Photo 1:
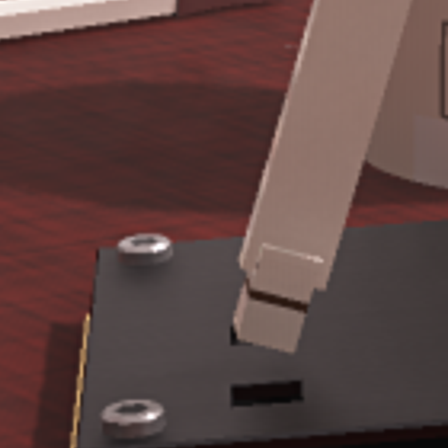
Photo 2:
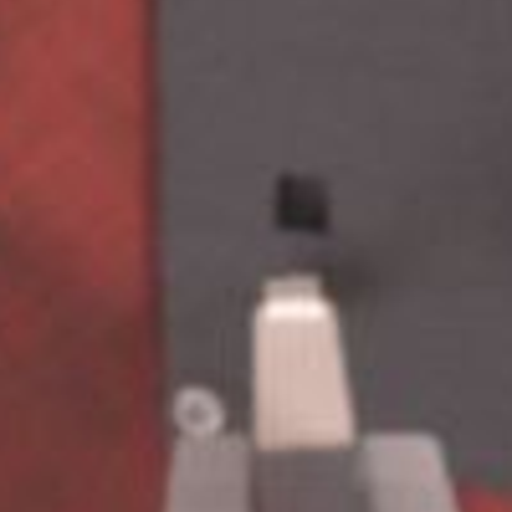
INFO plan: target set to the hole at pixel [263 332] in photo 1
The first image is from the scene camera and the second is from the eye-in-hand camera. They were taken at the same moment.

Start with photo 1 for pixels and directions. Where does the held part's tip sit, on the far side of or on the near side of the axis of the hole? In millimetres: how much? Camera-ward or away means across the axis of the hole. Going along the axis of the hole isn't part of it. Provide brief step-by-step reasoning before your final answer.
Photo 1: tip at (263, 337), hole at (263, 332)
Photo 2: tip at (293, 303), hole at (301, 205)
Let g be the gap along the axis, d the offset away from photo 1's camera, and s the offset to the right in photo 1
s ≈ -0.1 mm
In photo 1 it looks -0.5 mm out along the axis: 0.95 g + 0.3 d = -0.5
In photo 2 it looks 8.6 mm across the axis (down is positive): -0.8 d + 0.61 s = 8.6
Solving: g = 2.9 mm, d = -10.8 mm
=> 10.8 mm to the near side
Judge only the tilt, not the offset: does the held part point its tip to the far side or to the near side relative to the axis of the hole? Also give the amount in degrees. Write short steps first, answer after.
If it were straight, the held part would be seen about 73° from end-on
It's seen about 74° from end-on
Its rear end leans 74 - 73 = 1° to the far side, so its tip points to the near side
=> 1 degree to the near side
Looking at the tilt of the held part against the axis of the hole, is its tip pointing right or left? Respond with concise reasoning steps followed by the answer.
Tip at (263, 337)
30 mm back along its center line: (349, 44)
If it were straight, that would be at (236, 34)
The difference has a component of 112.4 px right
At about 10.57 px/mm, that's 112.4 / 10.57 = 10.6 mm
Its rear end leans asin(10.6 / 30) = 21° that way, so its tip points left
=> Left
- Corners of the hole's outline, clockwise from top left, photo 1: (230, 325), (295, 319), (297, 339), (231, 344)
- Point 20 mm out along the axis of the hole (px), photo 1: (246, 138)
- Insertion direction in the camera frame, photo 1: [0.08, 0.92, 0.37]
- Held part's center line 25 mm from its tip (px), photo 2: (299, 379)
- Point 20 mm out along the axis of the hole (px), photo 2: (238, 250)
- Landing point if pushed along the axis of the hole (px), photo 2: (301, 296)
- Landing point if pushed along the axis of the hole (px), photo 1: (265, 365)
